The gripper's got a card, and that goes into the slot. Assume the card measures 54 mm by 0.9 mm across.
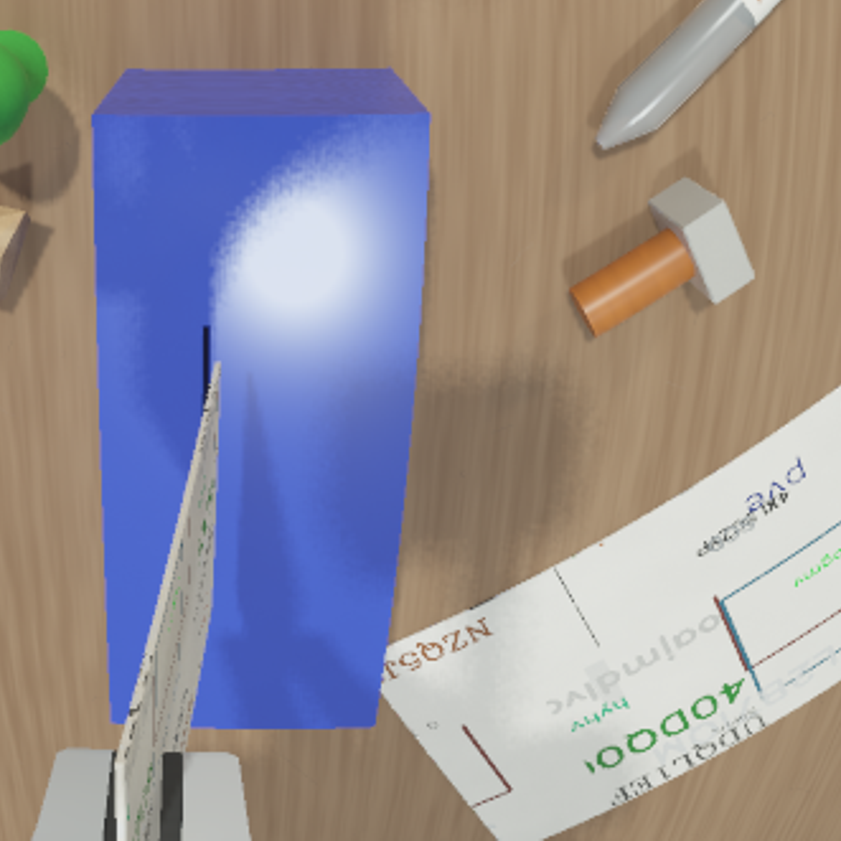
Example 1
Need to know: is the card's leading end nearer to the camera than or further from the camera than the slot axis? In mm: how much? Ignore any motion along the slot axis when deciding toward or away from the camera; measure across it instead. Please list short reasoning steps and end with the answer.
Tip at [213, 495], slot at [205, 448]
Gap along the axis ≈ 26.7 mm
Pushed straight in, it lands at [219, 422]
Its miss has a component of 26.6 px nearer to the camera
Scale that way ≈ 4.26 px/mm
Offset = 26.6 / 4.26 = 6.2 mm
Answer: Nearer, 6.2 mm
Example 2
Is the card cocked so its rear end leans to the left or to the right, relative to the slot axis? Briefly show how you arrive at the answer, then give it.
Tip at [213, 495]
50 mm back along its center line: [172, 695]
If it were straight, that would be at [196, 691]
The difference has a component of 23.4 px to the left
At about 7.78 px/mm, that's 23.4 / 7.78 = 3.0 mm
Its rear end leans asin(3.0 / 50) = 3° that way, so its tip points to the right
Answer: Left
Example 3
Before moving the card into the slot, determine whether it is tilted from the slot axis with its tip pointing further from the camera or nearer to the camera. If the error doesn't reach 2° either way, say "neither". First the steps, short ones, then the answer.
Tip at [213, 495]
50 mm back along its center line: [172, 695]
If it were straight, that would be at [196, 691]
The difference has a component of 6.5 px further from the camera
At about 5.03 px/mm, that's 6.5 / 5.03 = 1.3 mm
Its rear end leans asin(1.3 / 50) = 1° that way, so its tip points nearer to the camera
Answer: neither
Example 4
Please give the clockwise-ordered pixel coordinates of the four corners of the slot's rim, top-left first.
[202, 331], [209, 331], [207, 551], [200, 550]
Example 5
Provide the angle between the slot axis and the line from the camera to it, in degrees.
31°
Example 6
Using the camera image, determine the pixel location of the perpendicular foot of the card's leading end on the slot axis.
[197, 522]
